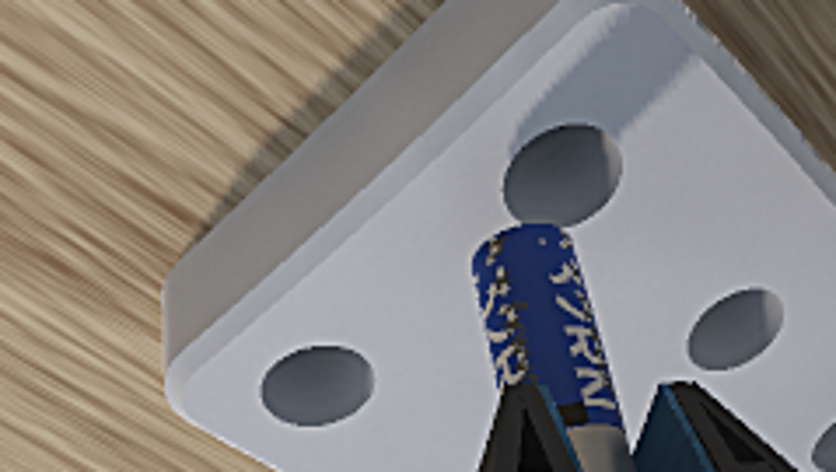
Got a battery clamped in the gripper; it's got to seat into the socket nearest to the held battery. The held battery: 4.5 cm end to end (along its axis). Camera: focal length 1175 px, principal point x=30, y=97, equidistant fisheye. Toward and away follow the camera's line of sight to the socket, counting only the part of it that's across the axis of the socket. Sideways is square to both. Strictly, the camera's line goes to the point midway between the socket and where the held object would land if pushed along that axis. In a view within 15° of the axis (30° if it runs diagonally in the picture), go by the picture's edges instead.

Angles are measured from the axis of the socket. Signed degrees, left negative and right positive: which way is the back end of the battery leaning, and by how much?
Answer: -6.2°
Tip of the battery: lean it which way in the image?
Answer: Left
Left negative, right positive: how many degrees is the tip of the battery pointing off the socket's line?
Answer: 6.2°
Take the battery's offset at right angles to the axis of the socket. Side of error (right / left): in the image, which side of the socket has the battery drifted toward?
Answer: Left
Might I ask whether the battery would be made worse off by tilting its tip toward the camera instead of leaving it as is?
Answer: Yes
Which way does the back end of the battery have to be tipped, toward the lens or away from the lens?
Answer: Toward the lens
